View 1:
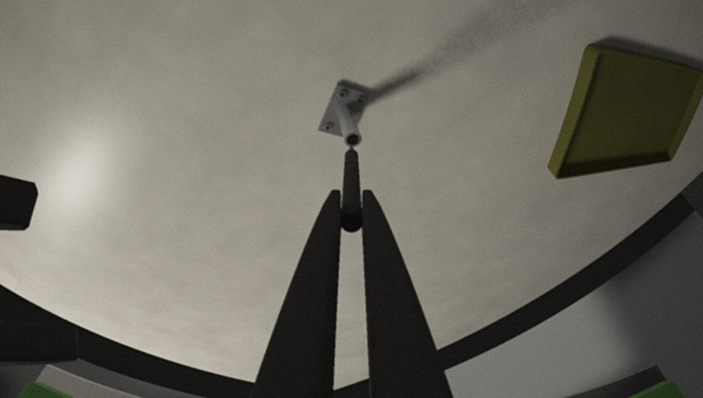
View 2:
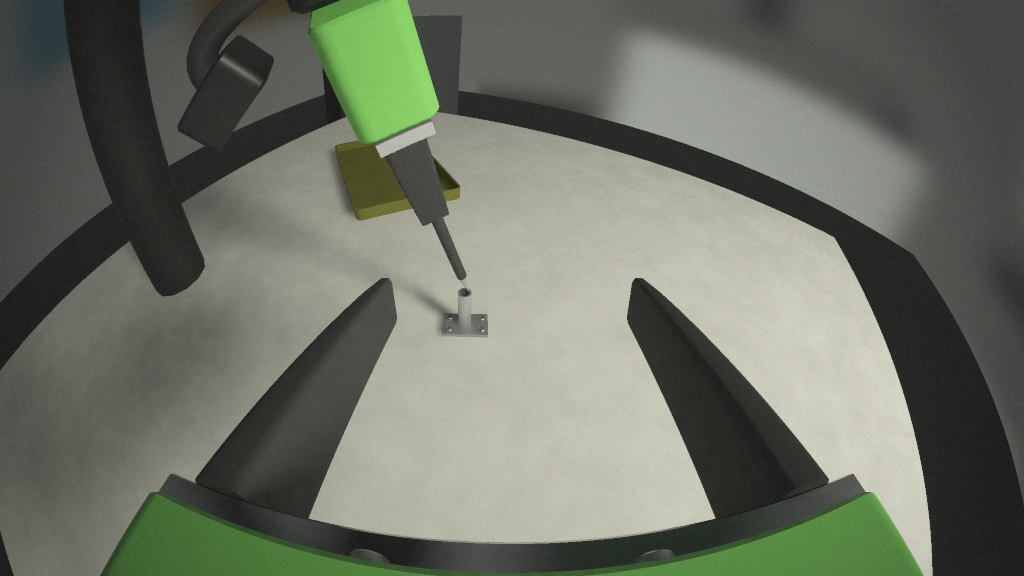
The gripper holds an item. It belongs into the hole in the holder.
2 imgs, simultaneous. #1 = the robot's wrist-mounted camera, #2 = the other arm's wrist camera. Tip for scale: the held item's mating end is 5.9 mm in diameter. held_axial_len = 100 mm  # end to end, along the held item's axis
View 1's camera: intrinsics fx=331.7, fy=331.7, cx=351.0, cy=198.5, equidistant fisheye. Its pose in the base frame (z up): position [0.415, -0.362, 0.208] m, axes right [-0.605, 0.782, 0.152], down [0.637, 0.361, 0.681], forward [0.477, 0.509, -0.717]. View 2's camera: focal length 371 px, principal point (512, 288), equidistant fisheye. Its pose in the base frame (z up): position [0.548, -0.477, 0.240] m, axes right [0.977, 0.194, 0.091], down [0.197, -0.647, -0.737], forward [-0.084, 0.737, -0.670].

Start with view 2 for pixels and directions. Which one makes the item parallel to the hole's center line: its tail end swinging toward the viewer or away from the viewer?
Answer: away

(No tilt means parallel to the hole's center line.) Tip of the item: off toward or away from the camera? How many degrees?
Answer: Away, 15°

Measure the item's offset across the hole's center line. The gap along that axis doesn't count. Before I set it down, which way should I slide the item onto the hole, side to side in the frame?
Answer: Left

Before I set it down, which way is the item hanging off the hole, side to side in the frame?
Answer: Right

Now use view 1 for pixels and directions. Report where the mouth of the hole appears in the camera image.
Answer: (353, 139)

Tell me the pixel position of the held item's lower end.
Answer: (351, 144)

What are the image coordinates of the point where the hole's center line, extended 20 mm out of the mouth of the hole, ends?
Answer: (358, 158)

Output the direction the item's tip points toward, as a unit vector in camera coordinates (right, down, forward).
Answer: [0.00, -0.42, 0.91]

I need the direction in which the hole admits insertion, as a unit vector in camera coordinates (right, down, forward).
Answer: [-0.15, -0.68, 0.72]

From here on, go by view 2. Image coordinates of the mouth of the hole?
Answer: (464, 292)

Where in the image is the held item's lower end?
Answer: (468, 291)

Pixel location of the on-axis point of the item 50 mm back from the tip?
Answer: (451, 253)

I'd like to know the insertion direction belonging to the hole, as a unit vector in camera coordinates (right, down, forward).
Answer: [-0.09, 0.74, 0.67]

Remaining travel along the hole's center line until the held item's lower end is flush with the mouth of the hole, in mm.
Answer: 1.5 mm

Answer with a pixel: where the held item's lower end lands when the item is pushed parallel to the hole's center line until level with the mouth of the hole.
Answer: (468, 292)

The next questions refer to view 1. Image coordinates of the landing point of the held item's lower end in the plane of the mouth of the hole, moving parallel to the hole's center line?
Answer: (351, 143)
